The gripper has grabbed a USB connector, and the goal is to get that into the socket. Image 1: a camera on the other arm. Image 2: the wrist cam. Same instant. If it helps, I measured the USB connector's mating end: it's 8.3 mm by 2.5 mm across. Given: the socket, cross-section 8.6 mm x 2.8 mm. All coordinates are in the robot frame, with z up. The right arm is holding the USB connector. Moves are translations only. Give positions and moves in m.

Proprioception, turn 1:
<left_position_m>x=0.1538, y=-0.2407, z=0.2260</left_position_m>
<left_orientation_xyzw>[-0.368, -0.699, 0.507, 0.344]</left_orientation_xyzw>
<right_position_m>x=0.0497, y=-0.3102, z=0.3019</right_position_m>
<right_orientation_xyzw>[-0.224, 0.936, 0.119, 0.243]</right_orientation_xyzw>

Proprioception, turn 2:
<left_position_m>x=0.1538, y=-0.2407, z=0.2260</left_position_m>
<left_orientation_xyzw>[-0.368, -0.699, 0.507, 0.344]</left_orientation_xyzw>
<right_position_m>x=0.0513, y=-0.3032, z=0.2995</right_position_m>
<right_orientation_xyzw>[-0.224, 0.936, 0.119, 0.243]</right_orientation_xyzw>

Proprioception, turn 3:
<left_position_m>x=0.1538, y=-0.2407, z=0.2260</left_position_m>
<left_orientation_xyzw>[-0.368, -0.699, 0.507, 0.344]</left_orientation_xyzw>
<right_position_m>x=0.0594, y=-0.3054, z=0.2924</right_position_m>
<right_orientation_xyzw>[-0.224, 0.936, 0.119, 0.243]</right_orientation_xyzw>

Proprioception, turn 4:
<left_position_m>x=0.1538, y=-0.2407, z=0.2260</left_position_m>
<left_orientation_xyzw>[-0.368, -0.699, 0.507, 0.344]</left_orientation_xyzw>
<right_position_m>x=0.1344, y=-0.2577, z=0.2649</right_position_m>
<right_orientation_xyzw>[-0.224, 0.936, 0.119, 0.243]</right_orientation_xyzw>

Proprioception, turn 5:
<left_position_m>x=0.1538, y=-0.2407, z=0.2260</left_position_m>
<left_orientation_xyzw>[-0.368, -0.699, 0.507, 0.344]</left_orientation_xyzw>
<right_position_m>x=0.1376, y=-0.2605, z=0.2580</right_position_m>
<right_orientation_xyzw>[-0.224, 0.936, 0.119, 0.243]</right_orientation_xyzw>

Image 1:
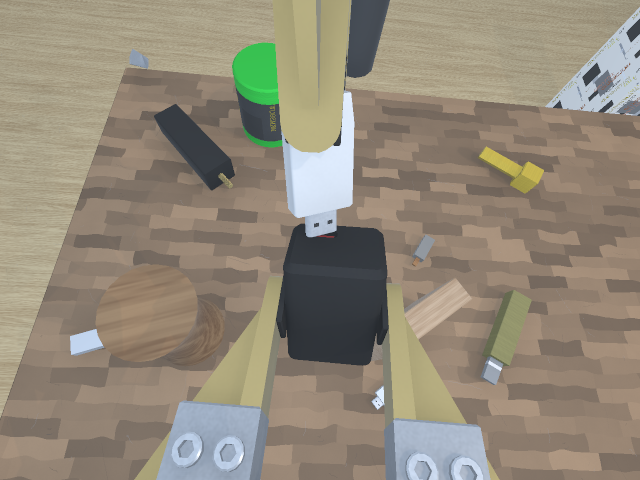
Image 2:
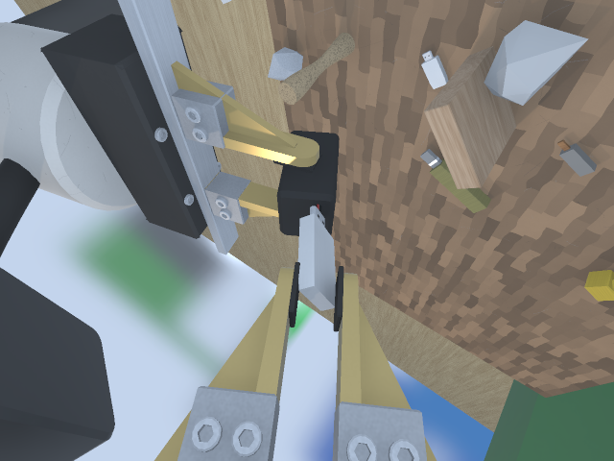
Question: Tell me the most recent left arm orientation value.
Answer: [-0.368, -0.699, 0.507, 0.344]

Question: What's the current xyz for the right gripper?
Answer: x=0.1376, y=-0.2605, z=0.2580

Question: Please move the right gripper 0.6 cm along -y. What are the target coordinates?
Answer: x=0.1376, y=-0.2665, z=0.2580
